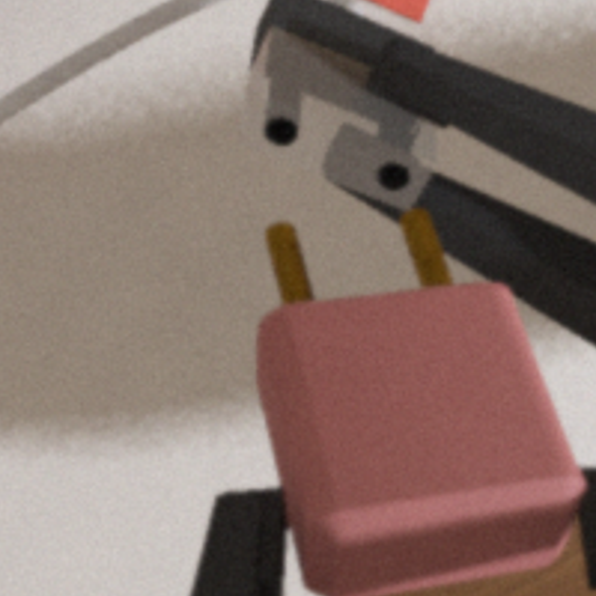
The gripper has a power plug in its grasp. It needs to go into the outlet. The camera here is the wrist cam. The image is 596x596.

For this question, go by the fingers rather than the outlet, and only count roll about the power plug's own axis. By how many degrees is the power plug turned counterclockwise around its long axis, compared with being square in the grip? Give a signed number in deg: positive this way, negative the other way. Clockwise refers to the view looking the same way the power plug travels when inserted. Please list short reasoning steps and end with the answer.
Across its tip, its midline runs from [264, 232] to [427, 215]
Square in the fingers, that would run from [265, 242] to [428, 205]
So it's rolled about 10° clockwise
=> -10

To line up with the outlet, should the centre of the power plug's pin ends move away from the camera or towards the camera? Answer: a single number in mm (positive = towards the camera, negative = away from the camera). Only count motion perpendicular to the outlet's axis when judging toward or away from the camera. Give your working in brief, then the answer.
Tip at [347, 223], outlet at [337, 154]
Gap along the axis ≈ 25.0 mm
Pushed straight in, it lands at [352, 121]
Its miss has a component of 33.6 px towards the camera
Scale that way ≈ 5.45 px/mm
Offset = 33.6 / 5.45 = 6.2 mm
=> -6.2

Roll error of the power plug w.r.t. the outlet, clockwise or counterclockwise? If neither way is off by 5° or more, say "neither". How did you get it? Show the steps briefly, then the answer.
Across its tip, its midline runs from [264, 232] to [427, 215]
Matched to the outlet, that would run from [270, 209] to [419, 236]
So it's rolled about 21° counterclockwise
=> counterclockwise

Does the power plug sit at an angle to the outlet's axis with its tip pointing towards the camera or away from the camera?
towards

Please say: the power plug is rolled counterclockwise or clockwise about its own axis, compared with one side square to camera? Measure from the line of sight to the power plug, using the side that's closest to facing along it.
clockwise

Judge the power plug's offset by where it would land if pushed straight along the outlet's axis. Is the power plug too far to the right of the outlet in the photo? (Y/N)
Y

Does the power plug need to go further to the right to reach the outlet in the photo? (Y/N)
N

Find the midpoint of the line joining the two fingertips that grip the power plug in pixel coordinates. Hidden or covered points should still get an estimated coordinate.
[430, 491]

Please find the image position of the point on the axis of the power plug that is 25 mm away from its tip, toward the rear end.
[389, 360]

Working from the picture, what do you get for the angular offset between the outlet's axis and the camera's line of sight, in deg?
35

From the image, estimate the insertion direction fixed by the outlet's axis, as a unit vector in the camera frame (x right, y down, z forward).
[-0.02, -0.69, 0.72]
